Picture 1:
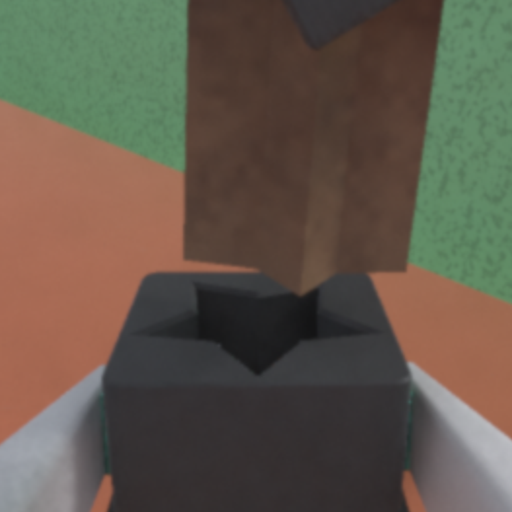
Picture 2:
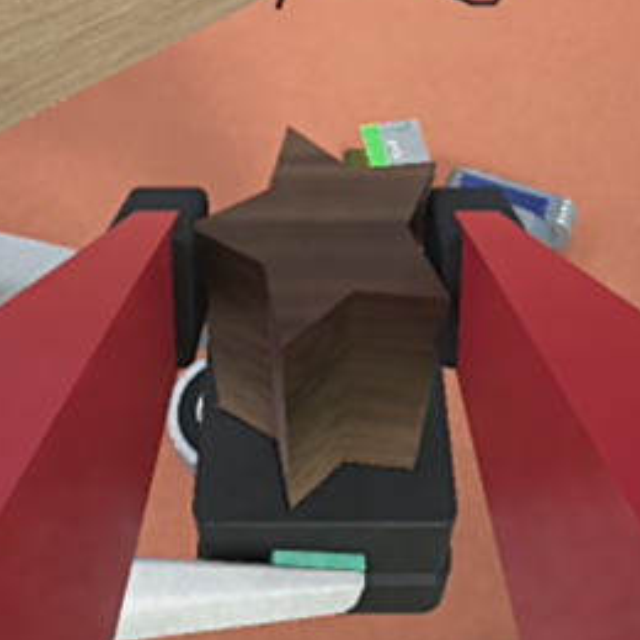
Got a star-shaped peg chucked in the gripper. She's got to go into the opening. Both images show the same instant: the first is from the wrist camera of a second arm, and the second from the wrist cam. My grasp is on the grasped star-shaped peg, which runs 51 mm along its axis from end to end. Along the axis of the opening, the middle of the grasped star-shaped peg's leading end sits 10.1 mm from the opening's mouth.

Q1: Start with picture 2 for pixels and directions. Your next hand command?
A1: Tilt the star-shaped peg's rear end 3.4° away from the viewer, pivoting on its leading end. Shift the star-shaped peg 5.5 mm away from the viewer. Then slide it straight in.

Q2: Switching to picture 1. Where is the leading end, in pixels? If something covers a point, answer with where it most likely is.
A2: [293, 254]

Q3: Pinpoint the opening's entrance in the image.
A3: [257, 317]

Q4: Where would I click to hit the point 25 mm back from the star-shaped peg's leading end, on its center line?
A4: [307, 82]

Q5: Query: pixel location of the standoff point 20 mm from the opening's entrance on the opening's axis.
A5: [257, 190]

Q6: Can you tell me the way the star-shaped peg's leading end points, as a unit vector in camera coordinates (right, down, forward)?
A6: [-0.07, 0.92, 0.38]

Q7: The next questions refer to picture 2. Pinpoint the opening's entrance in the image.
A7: [324, 406]

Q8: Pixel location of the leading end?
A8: [325, 407]

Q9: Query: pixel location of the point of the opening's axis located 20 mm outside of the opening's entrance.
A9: [325, 345]

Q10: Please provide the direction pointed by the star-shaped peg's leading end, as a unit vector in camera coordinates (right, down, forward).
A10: [0.00, 0.64, 0.77]

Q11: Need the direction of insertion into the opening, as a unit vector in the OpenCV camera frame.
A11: [0.00, 0.69, 0.73]

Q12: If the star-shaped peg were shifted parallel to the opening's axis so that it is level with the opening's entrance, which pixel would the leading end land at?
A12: [324, 436]

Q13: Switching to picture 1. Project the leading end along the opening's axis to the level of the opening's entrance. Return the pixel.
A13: [293, 316]
